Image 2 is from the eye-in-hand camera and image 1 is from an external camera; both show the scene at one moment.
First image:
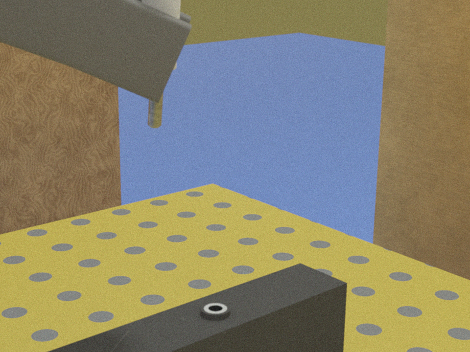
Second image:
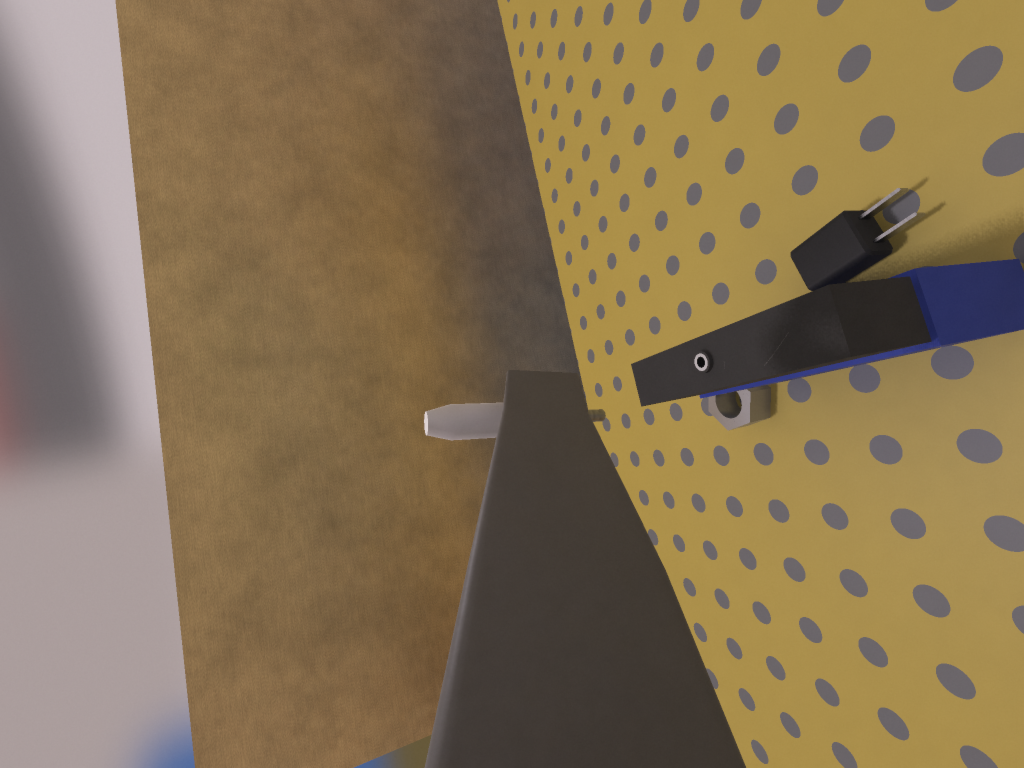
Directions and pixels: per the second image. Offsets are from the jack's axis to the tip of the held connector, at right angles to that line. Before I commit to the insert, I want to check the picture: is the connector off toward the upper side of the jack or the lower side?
It's off toward the lower side in the picture.
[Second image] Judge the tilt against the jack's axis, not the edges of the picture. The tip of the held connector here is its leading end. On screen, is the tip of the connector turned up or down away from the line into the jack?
down
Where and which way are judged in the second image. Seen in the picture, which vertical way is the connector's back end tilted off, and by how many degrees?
Up, 8°
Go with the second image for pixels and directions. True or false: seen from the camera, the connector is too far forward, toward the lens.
True
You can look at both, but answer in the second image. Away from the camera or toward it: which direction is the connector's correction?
Away from the camera.
